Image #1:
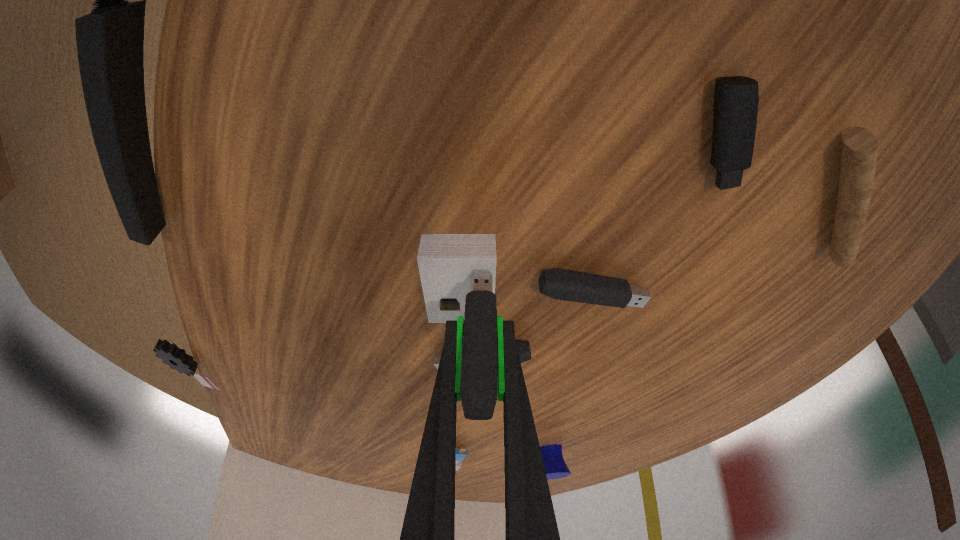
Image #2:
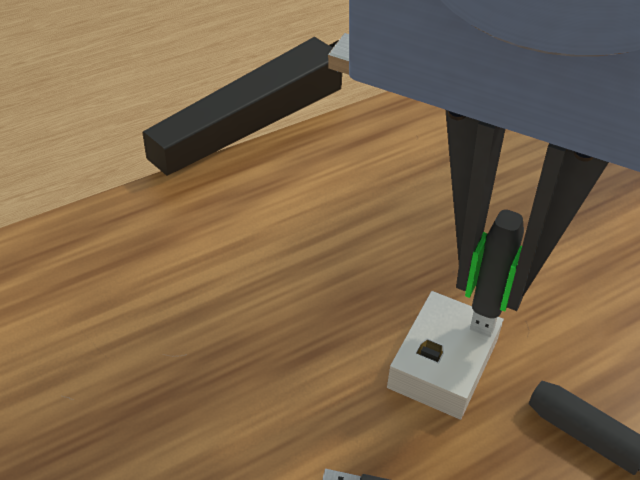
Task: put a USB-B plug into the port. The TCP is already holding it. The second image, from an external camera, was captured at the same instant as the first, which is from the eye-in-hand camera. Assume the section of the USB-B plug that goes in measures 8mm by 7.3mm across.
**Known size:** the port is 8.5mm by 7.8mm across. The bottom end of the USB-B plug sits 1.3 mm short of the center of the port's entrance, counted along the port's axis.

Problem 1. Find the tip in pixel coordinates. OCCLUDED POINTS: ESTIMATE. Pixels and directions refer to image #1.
(481, 277)
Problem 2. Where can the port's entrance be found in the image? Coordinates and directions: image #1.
(449, 304)
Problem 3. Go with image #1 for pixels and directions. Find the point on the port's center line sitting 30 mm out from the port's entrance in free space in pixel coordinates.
(444, 368)
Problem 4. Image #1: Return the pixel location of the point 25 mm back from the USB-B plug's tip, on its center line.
(480, 332)
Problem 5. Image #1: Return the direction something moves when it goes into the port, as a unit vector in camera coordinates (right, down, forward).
[0.00, -0.71, 0.70]
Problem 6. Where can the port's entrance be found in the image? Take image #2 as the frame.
(430, 350)
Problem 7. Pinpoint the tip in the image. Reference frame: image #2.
(483, 327)
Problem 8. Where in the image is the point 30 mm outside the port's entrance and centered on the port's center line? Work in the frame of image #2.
(442, 295)
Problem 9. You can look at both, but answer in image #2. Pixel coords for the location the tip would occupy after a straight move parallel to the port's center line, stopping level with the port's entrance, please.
(482, 329)
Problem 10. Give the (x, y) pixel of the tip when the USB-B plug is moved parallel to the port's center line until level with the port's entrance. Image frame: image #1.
(481, 274)
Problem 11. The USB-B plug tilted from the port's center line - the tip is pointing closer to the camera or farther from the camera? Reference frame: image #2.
closer
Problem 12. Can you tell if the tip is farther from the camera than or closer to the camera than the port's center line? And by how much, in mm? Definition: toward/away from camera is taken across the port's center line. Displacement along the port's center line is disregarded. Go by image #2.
15 mm farther
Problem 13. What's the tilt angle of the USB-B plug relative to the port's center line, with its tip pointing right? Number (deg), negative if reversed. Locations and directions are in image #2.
1
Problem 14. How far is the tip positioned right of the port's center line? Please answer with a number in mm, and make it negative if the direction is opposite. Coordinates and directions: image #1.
12
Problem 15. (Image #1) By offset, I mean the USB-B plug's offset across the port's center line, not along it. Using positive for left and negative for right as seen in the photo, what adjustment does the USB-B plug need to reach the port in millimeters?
+12 mm
